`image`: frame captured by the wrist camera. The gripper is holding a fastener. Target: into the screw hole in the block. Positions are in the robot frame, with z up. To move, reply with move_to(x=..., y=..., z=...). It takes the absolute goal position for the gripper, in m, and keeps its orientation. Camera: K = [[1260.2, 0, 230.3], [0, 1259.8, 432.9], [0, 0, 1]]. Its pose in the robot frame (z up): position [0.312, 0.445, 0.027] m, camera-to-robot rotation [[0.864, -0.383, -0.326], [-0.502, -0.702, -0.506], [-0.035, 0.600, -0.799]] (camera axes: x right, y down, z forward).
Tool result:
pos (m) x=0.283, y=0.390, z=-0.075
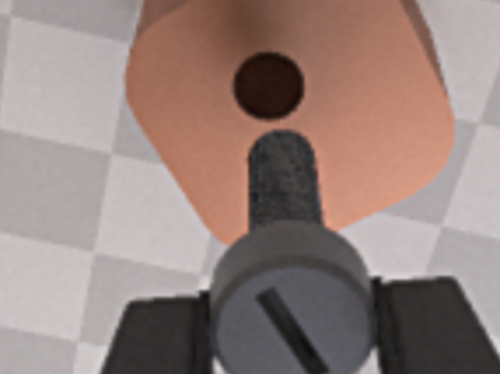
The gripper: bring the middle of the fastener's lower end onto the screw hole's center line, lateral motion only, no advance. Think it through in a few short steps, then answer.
Now at x=0.283, y=0.390, z=-0.075
Move by x=0.001, y=0.005, z=0.000
x: 0.283 + 0.001 = 0.284
y: 0.390 + 0.005 = 0.395
z: -0.075 + 0.000 = -0.075
Answer: move_to(x=0.284, y=0.395, z=-0.075)

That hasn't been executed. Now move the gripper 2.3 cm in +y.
move_to(x=0.283, y=0.413, z=-0.075)
